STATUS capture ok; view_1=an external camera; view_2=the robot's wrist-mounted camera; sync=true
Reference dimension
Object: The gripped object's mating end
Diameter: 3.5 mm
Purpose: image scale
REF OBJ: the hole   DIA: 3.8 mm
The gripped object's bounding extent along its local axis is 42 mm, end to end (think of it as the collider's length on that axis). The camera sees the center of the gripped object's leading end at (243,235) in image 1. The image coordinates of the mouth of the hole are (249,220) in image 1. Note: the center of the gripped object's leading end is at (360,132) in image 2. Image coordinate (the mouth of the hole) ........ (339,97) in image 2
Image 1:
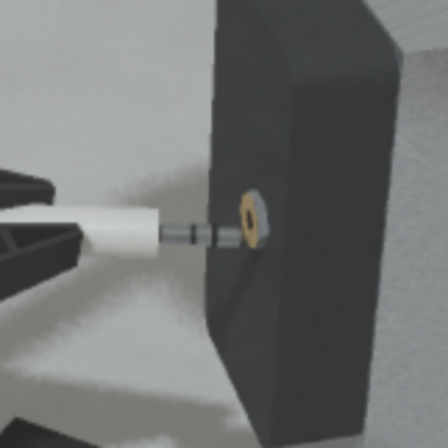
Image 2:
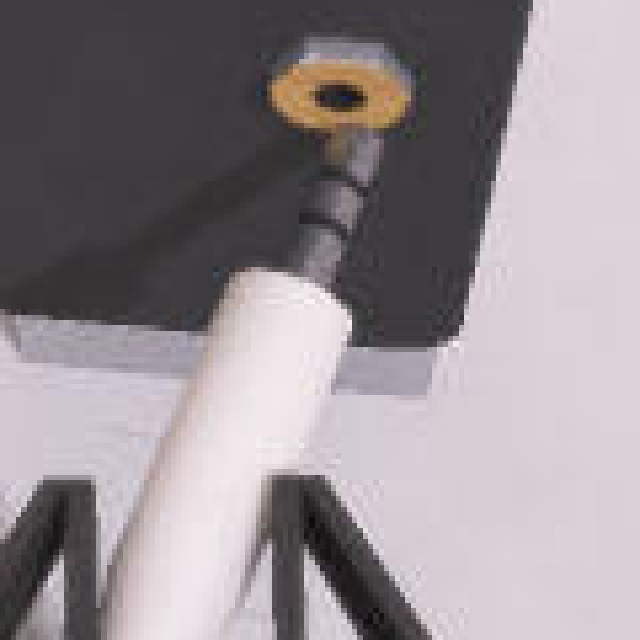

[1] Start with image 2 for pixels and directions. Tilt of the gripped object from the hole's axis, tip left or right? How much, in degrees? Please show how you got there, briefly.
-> Tip at (360,132)
30 mm back along its center line: (201,522)
If it were straight, that would be at (328,550)
The difference has a component of 128.6 px left
At about 16.42 px/mm, that's 128.6 / 16.42 = 7.8 mm
Its rear end leans asin(7.8 / 30) = 15° that way, so its tip points right
So: Right, 15°
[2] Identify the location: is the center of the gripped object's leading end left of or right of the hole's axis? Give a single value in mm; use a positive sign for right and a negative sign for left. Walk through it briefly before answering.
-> Tip at (360,132), hole at (339,97)
Gap along the axis ≈ 1.5 mm
Pushed straight in, it lands at (361,112)
Its miss has a component of 23.7 px right
Scale that way ≈ 14.82 px/mm
Offset = 23.7 / 14.82 = 1.6 mm
So: 1.6
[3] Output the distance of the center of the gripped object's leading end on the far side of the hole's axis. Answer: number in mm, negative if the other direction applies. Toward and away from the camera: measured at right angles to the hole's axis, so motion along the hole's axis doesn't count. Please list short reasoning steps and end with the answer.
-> Image 2: tip at (360,132), hole at (339,97)
Image 1: tip at (243,235), hole at (249,220)
Let g be the gap along the axis, d the offset away from image 2's camera, and s the offset to the right in image 2
s ≈ 1.6 mm
In image 2 it looks 2.2 mm out along the axis: 0.85 g + 0.52 d = 2.2
In image 1 it looks 2.4 mm across the axis (down is positive): 0.83 d + 0.56 s = 2.4
Solving: g = 1.5 mm, d = 1.8 mm
So: 1.8
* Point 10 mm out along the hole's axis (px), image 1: (191,228)
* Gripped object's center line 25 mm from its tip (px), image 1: (91,231)
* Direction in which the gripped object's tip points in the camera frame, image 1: [1.00, 0.03, 0.02]
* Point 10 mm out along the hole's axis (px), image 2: (328,228)
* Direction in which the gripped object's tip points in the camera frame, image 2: [0.35, -0.72, 0.60]
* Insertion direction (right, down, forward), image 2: [0.10, -0.77, 0.63]
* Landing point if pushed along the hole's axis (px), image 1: (251,234)
